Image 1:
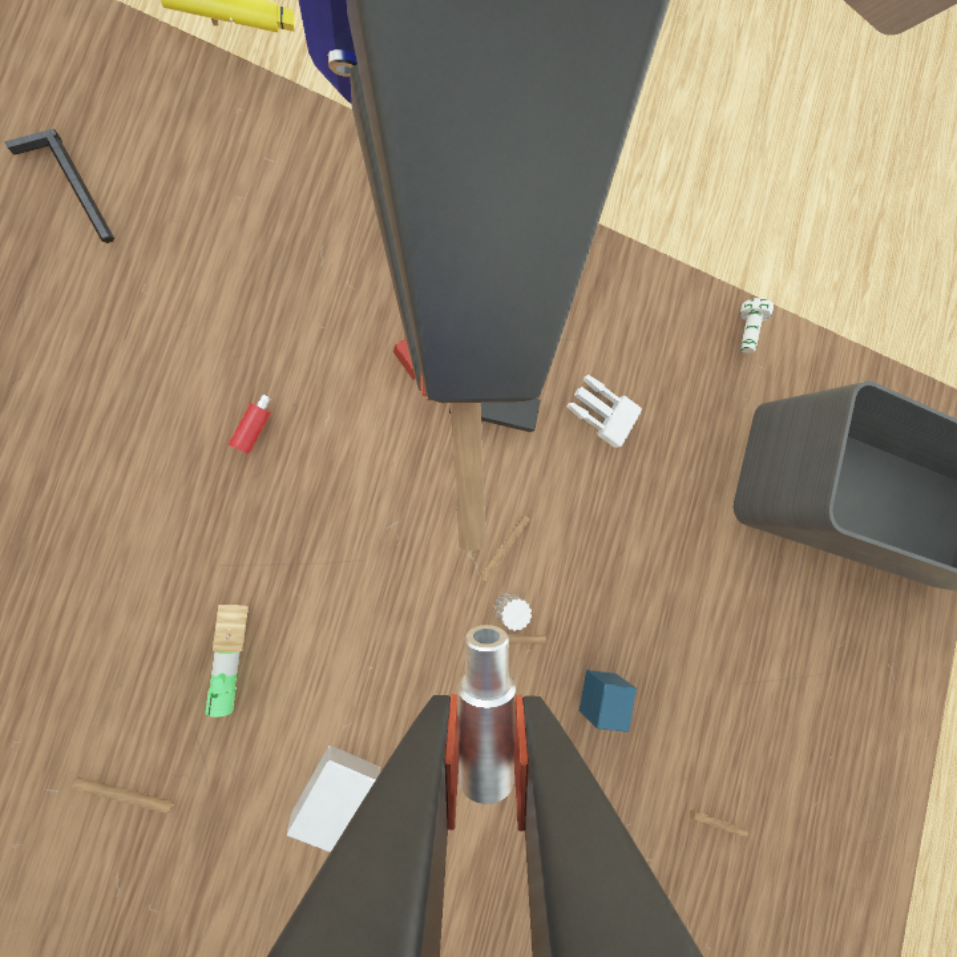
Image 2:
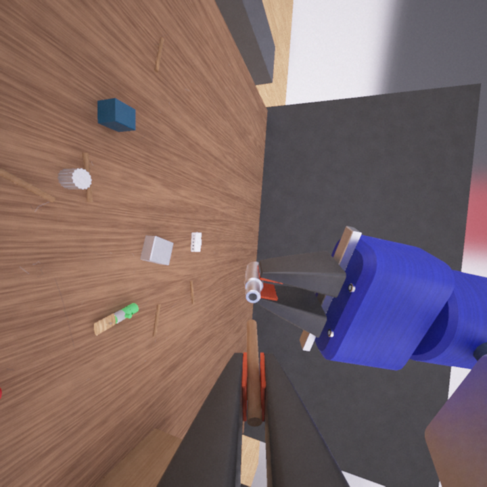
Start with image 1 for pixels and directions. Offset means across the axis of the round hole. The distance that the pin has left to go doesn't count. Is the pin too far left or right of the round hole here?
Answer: left
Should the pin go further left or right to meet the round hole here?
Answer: right
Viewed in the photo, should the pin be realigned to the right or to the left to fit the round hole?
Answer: Right
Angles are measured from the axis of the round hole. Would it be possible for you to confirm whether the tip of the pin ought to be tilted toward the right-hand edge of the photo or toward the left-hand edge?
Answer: It ought to be tilted toward the left-hand edge.
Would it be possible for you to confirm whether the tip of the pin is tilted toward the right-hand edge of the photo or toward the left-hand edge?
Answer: It is tilted toward the right-hand edge.
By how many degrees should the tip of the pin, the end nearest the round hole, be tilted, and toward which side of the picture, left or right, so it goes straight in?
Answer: 2° to the left
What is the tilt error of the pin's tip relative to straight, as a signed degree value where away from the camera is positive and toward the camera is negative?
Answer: +4°
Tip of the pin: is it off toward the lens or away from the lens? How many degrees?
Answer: Away from the lens, 4°
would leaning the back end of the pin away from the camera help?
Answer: yes
